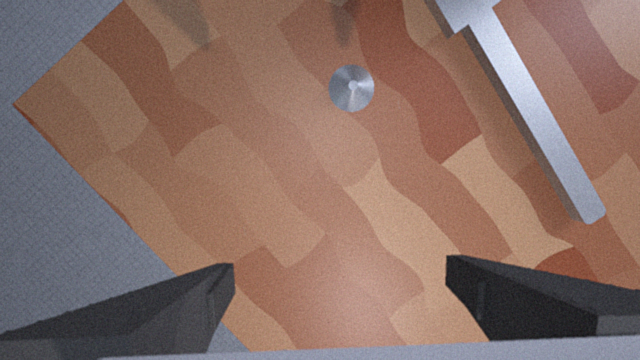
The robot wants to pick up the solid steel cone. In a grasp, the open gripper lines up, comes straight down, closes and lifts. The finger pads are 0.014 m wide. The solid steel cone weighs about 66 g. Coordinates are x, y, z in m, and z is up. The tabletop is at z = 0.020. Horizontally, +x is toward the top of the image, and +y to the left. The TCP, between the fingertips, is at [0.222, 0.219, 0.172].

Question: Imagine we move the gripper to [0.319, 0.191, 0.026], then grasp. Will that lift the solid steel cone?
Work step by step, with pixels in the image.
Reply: Open fingertips: [307, 103] and [405, 101]
Their height above the table: 0.006 m
Way in: clear.
The fingers overlap it by 0.004 m from their tips.
They meet a corner or a slope.
That's too steep for friction to hold.
Answer: No.
